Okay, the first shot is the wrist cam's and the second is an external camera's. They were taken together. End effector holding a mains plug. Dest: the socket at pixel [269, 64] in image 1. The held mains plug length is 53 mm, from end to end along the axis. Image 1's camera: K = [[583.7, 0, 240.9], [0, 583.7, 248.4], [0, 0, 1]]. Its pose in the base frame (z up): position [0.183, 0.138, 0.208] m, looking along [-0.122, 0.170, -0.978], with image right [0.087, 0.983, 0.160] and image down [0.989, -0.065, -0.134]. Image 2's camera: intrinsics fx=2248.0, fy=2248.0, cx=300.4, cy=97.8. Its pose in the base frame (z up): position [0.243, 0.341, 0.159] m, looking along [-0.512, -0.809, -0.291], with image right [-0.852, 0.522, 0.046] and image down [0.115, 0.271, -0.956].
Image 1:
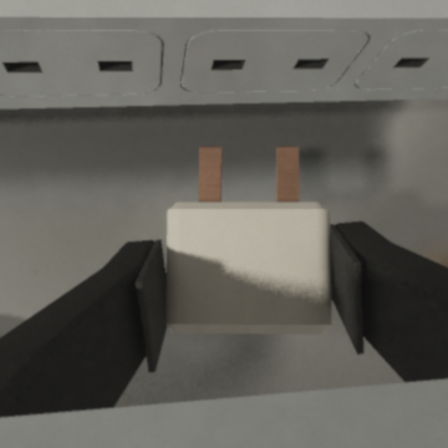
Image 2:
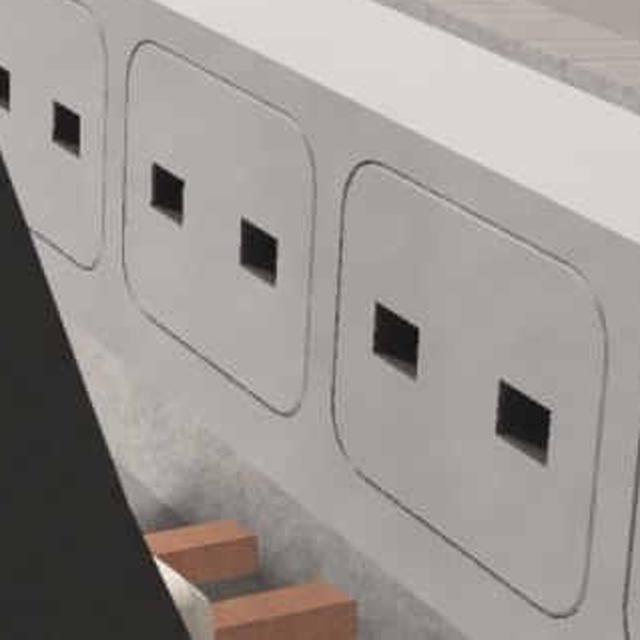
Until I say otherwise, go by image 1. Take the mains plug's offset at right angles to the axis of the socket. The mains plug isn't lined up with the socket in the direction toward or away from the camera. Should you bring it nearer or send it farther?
Nearer
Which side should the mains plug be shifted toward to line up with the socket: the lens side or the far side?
the lens side
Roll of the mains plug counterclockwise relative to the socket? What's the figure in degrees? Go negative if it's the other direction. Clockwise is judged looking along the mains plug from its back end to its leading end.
+10
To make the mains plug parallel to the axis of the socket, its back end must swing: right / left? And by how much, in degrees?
Right, 5°
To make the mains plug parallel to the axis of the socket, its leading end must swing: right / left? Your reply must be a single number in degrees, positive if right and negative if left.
-5
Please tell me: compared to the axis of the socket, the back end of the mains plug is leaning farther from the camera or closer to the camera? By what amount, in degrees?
Closer, 1°
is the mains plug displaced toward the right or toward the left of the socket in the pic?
toward the left
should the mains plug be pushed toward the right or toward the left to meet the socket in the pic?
toward the right
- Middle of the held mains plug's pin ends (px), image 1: (248, 147)
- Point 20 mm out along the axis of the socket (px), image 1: (277, 139)
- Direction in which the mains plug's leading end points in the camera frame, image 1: [0.00, -0.99, 0.14]
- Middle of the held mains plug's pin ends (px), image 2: (293, 575)
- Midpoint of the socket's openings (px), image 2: (456, 380)
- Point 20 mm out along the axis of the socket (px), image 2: (286, 417)
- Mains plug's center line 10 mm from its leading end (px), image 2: (201, 594)
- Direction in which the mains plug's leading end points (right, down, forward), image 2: [0.90, -0.09, 0.43]
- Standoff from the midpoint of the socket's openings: 16.1 mm
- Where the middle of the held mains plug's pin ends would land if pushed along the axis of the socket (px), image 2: (424, 541)
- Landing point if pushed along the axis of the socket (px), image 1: (244, 94)
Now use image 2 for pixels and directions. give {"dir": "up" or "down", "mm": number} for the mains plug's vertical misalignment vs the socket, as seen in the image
{"dir": "down", "mm": 15.0}
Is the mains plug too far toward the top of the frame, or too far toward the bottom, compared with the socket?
Too far toward the bottom
